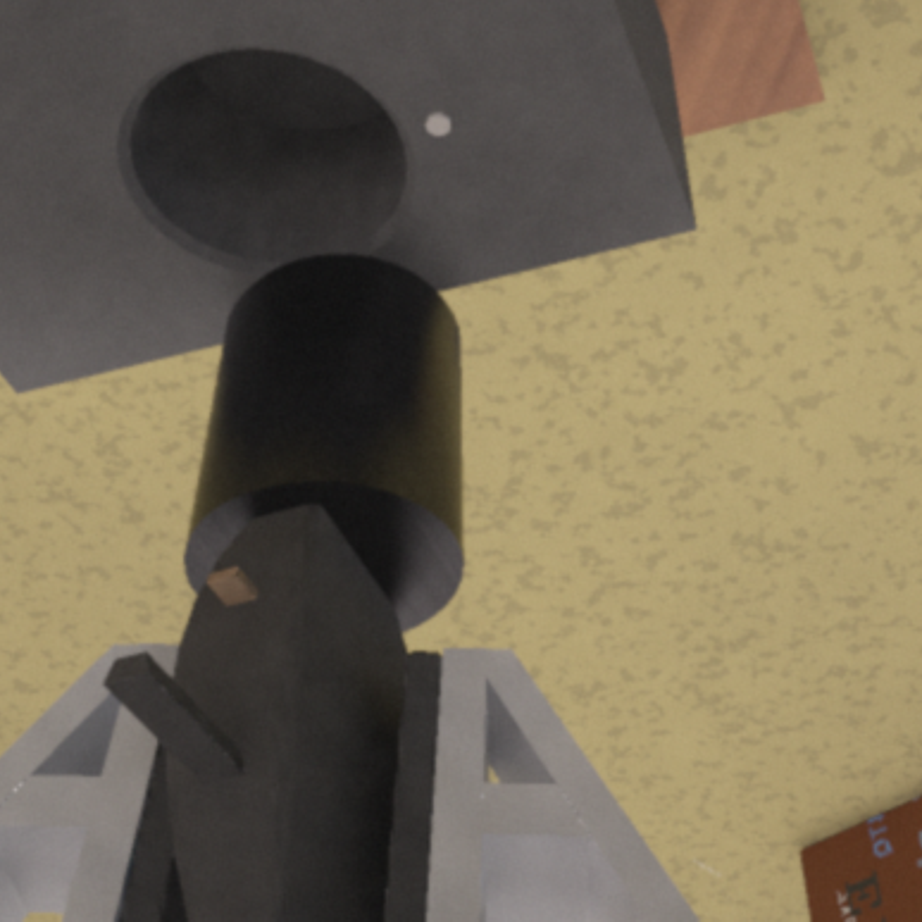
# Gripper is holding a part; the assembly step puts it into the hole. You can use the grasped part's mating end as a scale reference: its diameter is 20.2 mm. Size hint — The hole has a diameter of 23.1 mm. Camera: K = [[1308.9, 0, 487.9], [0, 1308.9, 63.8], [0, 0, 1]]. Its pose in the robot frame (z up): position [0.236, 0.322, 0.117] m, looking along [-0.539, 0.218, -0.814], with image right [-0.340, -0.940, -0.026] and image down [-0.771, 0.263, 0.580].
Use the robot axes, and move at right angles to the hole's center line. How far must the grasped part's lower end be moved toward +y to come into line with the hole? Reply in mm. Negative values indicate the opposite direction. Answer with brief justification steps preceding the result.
Move to the right ≈ -9.1 mm, along [-0.54, -0.84, 0.00]
Move further from the camera ≈ -13.2 mm, along [-0.84, 0.54, 0.00]
y: -9.1 × -0.84 + -13.2 × 0.54 = 0.5 mm
Final answer: 0.5

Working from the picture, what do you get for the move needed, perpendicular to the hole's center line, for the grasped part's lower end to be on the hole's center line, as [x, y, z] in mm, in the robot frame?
[16.0, 0.5, 0.0]

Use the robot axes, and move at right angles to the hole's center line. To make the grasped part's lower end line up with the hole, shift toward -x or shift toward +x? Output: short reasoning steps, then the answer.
Move to the right ≈ -9.1 mm, along [-0.54, -0.84, 0.00]
Move further from the camera ≈ -13.2 mm, along [-0.84, 0.54, 0.00]
x: -9.1 × -0.54 + -13.2 × -0.84 = 16.0 mm
Final answer: +x

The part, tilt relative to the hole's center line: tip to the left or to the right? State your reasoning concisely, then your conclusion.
Tip at (344, 334)
30 mm back along its center line: (316, 664)
If it were straight, that would be at (293, 664)
The difference has a component of 22.8 px to the right
At about 14.73 px/mm, that's 22.8 / 14.73 = 1.5 mm
Its back end leans asin(1.5 / 30) = 3° that way, so its tip points to the left
Final answer: left

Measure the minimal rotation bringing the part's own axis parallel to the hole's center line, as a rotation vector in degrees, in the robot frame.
[-3, 1, 0]

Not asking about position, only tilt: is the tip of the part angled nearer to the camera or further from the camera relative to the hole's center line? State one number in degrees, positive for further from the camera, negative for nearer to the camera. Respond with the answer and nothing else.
1

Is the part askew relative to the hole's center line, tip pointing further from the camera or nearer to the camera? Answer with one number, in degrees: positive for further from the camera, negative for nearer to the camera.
1

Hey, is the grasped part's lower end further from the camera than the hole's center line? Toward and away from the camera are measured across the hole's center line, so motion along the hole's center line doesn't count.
yes

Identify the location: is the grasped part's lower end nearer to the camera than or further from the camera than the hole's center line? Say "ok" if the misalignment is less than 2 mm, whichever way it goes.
further

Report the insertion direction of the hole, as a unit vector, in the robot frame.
[0.00, 0.00, -1.00]

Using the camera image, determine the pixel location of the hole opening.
(267, 169)

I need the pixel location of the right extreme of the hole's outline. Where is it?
(403, 194)

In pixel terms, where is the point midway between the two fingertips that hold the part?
(319, 691)

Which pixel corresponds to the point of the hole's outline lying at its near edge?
(285, 59)

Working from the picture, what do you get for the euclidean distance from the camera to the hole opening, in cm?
11.0 cm

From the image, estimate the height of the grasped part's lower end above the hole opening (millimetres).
4.3 mm

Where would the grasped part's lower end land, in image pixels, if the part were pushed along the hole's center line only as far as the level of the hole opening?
(349, 298)

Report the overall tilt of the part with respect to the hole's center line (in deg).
3 deg
